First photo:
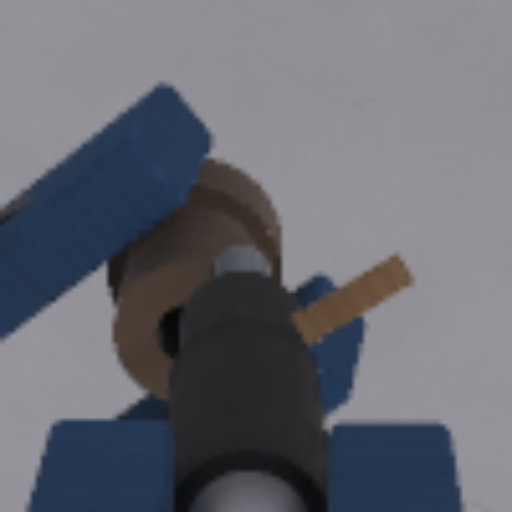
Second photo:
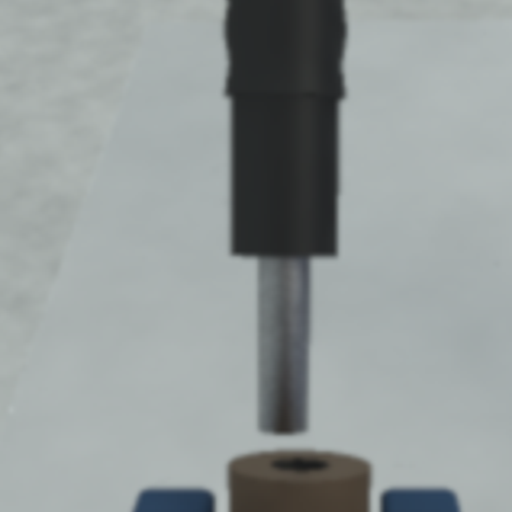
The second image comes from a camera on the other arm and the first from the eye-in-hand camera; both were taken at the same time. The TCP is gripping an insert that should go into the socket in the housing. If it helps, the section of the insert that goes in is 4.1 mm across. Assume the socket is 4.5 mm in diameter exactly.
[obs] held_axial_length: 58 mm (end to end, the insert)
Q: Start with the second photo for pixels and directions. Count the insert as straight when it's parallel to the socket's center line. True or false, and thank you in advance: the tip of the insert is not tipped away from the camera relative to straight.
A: True

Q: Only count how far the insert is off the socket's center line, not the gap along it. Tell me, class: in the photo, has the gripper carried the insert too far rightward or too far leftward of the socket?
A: It has carried it too far leftward.

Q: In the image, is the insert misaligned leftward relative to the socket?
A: Yes

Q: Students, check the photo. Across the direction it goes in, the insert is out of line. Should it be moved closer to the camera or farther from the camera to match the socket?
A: Closer

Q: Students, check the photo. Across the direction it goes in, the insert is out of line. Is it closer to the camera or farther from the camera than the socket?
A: Farther

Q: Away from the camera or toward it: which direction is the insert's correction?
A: Toward the camera.
